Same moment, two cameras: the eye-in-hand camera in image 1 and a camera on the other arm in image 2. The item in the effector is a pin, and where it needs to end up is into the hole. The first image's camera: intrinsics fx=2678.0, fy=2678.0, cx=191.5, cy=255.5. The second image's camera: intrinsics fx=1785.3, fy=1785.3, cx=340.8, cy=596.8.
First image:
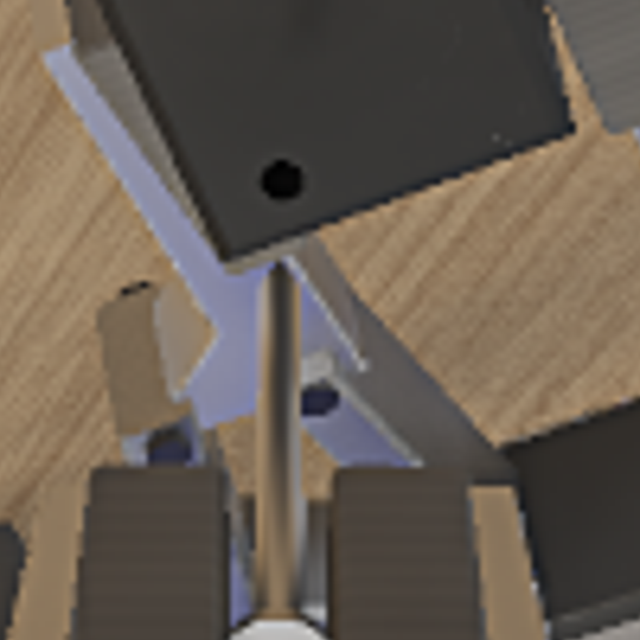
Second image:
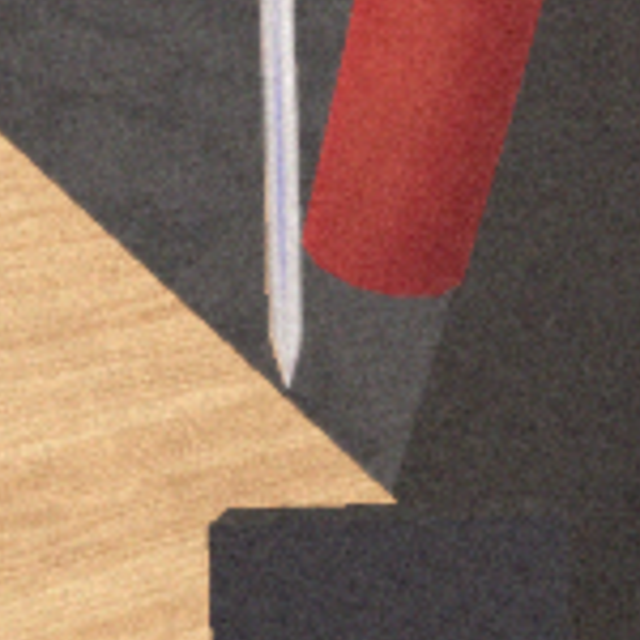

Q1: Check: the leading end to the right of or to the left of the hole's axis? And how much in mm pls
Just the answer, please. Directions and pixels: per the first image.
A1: Left, 0.1 mm
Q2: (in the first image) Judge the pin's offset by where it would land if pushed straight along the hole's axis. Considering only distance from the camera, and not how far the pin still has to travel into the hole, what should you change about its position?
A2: Move it closer to the camera
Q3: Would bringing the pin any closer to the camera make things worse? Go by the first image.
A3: No
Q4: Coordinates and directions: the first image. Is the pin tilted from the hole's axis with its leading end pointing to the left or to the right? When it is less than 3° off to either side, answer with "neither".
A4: neither
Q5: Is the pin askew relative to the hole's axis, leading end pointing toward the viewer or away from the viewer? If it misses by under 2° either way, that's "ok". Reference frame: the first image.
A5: ok
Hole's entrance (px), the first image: (282, 181)
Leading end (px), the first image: (280, 261)
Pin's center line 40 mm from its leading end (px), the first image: (278, 594)
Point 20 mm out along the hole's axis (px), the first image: (282, 314)
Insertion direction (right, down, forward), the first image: [0.03, -0.46, 0.89]
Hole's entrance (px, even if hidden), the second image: (300, 510)
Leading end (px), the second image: (287, 385)
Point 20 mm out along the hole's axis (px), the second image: (293, 260)
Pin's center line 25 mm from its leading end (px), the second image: (278, 72)
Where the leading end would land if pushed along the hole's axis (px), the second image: (291, 509)
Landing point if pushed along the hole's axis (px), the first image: (280, 199)
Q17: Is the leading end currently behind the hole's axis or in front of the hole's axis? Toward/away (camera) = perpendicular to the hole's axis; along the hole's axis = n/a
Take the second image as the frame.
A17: In front
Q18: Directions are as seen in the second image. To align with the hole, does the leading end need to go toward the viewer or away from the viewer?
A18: Away
